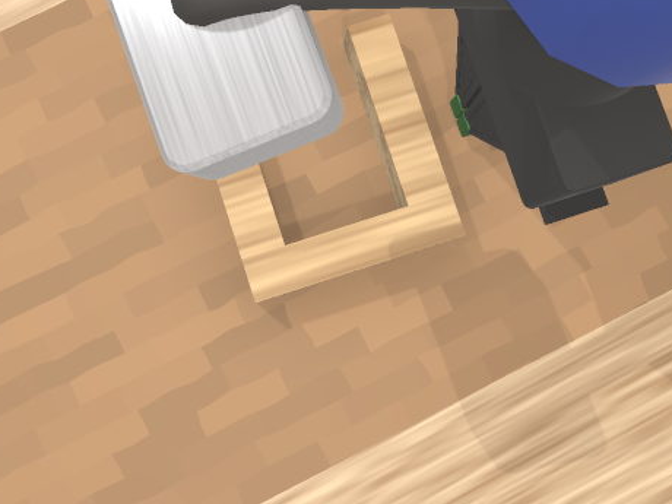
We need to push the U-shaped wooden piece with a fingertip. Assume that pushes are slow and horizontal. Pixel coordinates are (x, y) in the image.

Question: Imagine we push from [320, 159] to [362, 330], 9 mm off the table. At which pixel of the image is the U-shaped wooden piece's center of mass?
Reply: [328, 179]

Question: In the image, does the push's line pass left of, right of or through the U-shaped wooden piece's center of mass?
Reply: Through it

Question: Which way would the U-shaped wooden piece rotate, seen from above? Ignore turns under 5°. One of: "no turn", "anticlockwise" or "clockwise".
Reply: no turn
